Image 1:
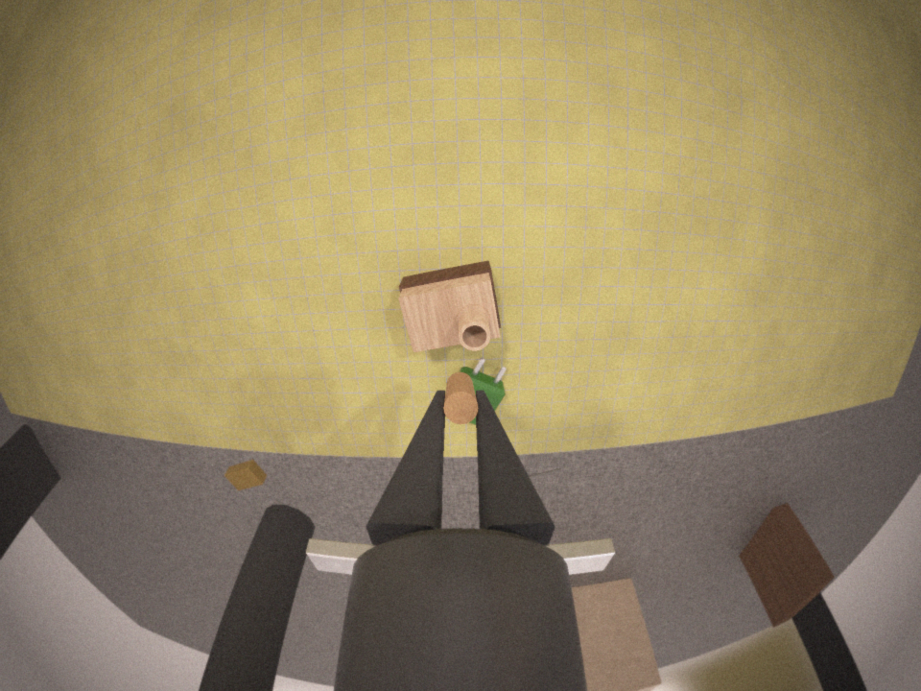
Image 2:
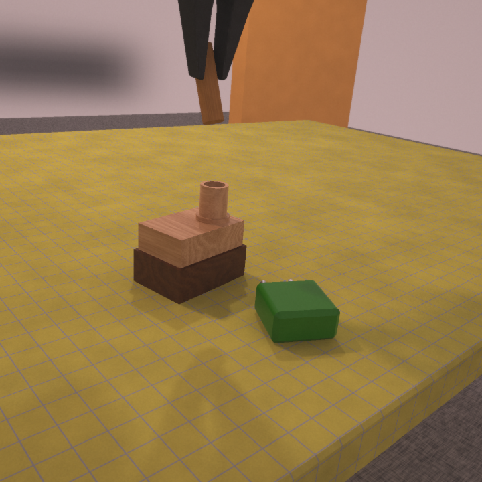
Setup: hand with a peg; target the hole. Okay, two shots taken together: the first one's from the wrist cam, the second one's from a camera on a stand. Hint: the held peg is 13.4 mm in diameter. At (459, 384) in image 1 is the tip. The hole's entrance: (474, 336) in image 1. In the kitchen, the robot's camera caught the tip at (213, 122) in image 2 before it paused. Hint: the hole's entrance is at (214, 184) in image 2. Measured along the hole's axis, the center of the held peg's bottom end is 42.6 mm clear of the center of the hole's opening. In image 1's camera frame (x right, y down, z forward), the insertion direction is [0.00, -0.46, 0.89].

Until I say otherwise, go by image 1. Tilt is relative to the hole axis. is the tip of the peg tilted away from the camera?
yes
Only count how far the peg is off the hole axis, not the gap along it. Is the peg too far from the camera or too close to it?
Too far from the camera, by 6 mm.
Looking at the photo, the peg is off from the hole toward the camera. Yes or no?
No
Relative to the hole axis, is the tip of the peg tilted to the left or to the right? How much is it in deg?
1 degree left
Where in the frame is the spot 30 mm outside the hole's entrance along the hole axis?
(476, 361)
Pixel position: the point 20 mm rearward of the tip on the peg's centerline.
(460, 393)
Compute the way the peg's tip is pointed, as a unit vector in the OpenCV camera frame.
[-0.01, -0.09, 1.00]
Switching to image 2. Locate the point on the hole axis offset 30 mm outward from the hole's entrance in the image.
(217, 139)
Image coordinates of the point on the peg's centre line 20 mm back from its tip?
(208, 89)
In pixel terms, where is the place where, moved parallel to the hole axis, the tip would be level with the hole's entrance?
(209, 188)
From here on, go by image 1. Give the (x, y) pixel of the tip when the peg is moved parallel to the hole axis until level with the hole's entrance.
(459, 346)
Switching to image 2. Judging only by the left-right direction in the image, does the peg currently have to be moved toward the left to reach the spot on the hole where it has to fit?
No
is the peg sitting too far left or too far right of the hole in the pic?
too far left
